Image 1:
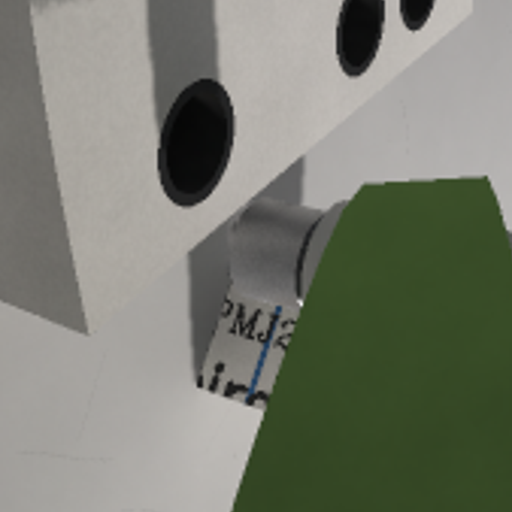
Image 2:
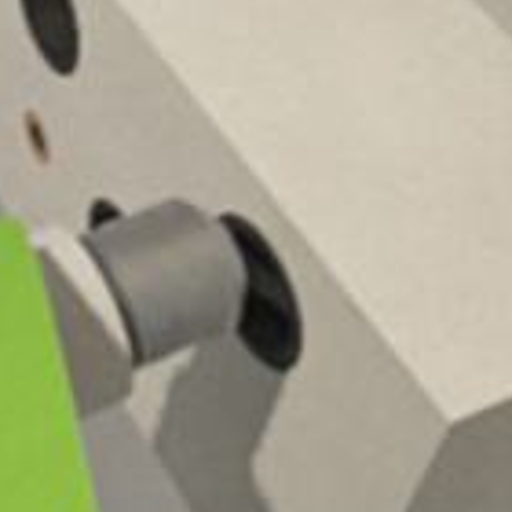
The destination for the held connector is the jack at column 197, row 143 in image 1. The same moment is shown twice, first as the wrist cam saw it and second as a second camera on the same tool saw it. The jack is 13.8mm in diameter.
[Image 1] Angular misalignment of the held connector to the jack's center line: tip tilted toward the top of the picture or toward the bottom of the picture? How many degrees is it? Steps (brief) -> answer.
Tip at (245, 245)
10 mm back along its center line: (309, 260)
If it were straight, that would be at (310, 263)
The difference has a component of 2.9 px toward the top of the picture
At about 7.75 px/mm, that's 2.9 / 7.75 = 0.4 mm
Its tail end leans asin(0.4 / 10) = 2° that way, so its tip points toward the bottom of the picture
Answer: 2° down

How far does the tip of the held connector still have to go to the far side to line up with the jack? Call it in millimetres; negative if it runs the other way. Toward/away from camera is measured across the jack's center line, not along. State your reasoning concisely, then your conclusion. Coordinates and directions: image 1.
Image 1: tip at (245, 245), jack at (197, 143)
Image 2: tip at (217, 255), jack at (253, 292)
Let g be the gap along the axis, d the offset away from image 1's camera, and s the offset downward in image 1
s ≈ 11.4 mm
In image 1 it looks 9.3 mm out along the axis: 0.83 g + 0.55 d - 0.03 s = 9.3
In image 2 it looks -4.3 mm across the axis (down is positive): -0.99 d + 0.12 s = -4.3
Solving: g = 7.8 mm, d = 5.7 mm
Answer: -5.7

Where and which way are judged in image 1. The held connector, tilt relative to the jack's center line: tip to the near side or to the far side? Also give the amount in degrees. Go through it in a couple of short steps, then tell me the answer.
If it were straight, the held connector would be seen about 60° from end-on
It's seen about 58° from end-on
Its tail end leans 60 - 58 = 2° to the near side, so its tip points to the far side
Answer: 2° to the far side
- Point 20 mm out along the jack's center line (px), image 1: (329, 175)
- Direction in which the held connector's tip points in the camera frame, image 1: [-0.90, -0.14, 0.41]
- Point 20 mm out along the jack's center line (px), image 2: (80, 358)
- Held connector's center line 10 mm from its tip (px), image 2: (124, 295)
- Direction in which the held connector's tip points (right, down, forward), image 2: [0.91, -0.35, 0.23]
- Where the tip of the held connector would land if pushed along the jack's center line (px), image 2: (287, 229)
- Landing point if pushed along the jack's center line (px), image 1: (198, 231)
